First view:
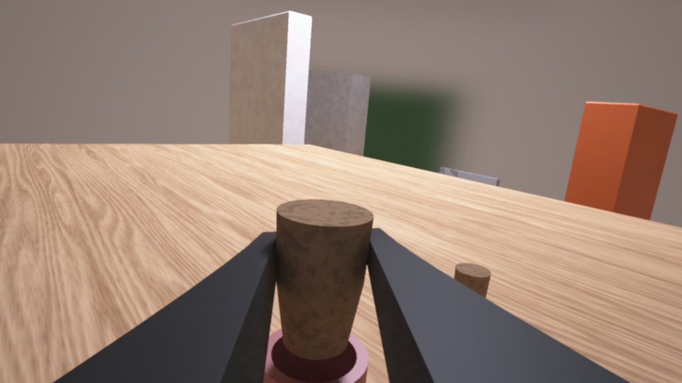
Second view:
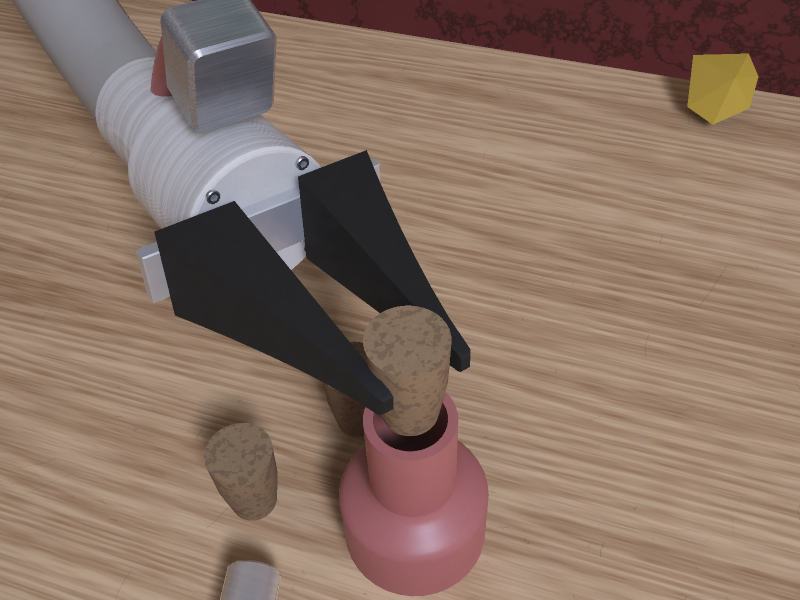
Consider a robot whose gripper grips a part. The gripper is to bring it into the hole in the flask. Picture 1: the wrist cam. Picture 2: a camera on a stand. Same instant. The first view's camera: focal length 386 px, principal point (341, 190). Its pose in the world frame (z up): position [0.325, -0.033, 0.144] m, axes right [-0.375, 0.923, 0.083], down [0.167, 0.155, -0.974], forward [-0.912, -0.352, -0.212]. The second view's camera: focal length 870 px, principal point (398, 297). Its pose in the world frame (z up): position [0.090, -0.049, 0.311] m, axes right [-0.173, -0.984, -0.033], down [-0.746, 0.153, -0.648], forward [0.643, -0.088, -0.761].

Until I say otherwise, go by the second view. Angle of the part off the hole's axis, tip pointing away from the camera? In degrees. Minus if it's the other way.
0

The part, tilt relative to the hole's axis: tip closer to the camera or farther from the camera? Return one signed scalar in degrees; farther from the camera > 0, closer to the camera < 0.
0
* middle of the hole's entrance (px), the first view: (314, 352)
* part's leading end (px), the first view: (315, 339)
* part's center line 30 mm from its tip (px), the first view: (323, 236)
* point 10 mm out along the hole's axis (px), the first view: (316, 320)
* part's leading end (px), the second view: (410, 411)
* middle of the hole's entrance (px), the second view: (410, 418)
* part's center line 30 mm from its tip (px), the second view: (407, 353)
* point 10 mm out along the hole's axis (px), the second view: (409, 400)
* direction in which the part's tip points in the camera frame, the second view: [0.03, 0.65, 0.76]
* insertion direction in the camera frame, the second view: [0.03, 0.65, 0.76]
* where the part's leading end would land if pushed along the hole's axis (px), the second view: (410, 418)
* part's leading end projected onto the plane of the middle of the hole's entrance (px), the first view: (314, 352)
